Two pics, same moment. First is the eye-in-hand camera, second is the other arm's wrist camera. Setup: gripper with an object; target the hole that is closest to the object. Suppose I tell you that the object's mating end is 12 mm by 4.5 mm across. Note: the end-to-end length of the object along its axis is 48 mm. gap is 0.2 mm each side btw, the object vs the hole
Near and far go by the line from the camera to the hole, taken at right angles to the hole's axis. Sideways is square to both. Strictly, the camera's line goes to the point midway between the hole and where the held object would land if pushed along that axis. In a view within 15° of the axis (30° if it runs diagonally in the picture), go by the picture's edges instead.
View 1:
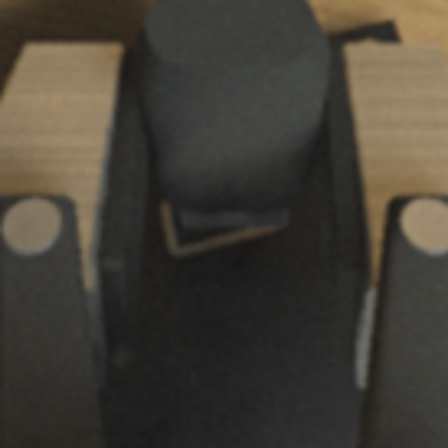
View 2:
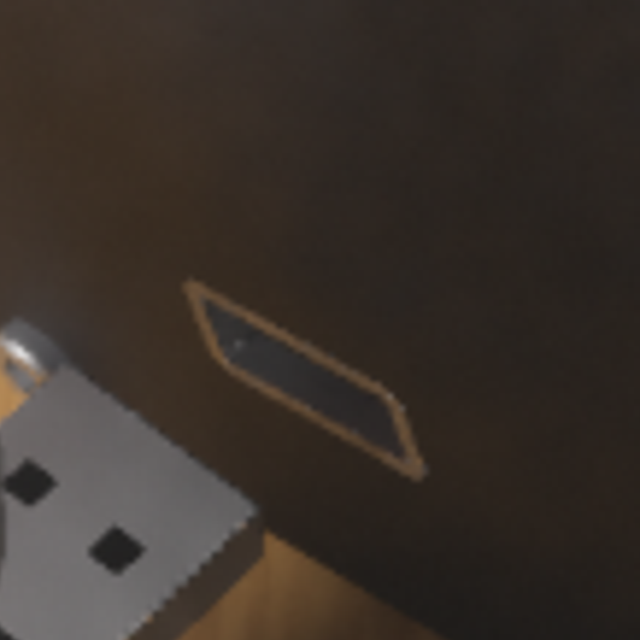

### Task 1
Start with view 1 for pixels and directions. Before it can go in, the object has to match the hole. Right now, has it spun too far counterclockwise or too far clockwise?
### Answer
clockwise
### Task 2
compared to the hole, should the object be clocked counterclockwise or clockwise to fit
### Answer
counterclockwise
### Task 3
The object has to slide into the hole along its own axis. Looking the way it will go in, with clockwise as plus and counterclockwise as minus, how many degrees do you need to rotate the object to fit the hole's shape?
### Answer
-15°
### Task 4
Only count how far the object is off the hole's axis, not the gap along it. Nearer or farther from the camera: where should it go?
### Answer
farther
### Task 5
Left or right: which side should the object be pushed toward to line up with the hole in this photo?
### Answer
left
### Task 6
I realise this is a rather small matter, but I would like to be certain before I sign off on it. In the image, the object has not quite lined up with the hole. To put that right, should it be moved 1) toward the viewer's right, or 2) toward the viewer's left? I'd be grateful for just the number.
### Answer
2
